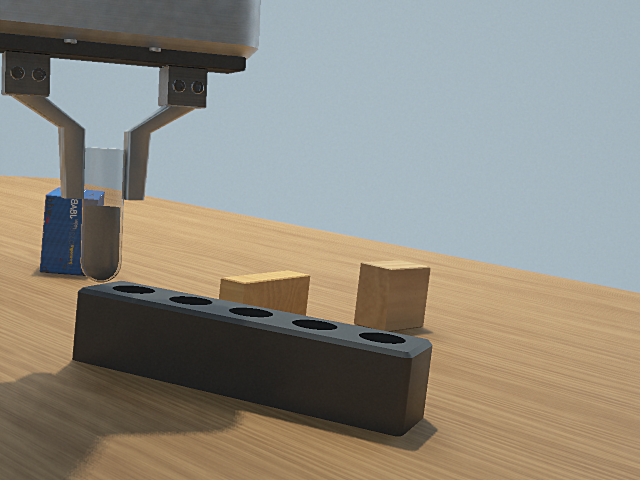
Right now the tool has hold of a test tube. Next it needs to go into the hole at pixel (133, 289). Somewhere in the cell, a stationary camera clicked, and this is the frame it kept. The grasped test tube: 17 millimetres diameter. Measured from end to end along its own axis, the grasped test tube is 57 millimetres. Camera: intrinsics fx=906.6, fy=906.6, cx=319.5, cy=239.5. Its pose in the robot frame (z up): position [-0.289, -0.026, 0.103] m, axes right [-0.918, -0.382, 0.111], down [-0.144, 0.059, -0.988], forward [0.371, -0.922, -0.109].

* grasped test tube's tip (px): (100, 281)
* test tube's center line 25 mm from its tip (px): (102, 223)
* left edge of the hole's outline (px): (112, 287)
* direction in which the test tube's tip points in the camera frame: [-0.06, 0.99, 0.10]
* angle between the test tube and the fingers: 0 deg
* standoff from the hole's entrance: 2 mm
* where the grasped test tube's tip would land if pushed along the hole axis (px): (100, 286)
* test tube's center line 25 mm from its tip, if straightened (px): (105, 223)
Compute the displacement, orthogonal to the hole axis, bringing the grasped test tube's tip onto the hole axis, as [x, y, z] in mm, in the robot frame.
[-12.1, -7.2, 0.0]
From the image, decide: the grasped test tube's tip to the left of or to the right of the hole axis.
left
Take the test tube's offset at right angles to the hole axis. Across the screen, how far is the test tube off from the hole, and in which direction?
14 mm to the left
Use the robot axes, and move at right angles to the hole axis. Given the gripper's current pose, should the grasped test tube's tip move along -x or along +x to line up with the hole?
-x
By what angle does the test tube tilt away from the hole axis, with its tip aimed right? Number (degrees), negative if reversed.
3
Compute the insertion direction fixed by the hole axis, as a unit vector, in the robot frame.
[0.00, 0.00, -1.00]
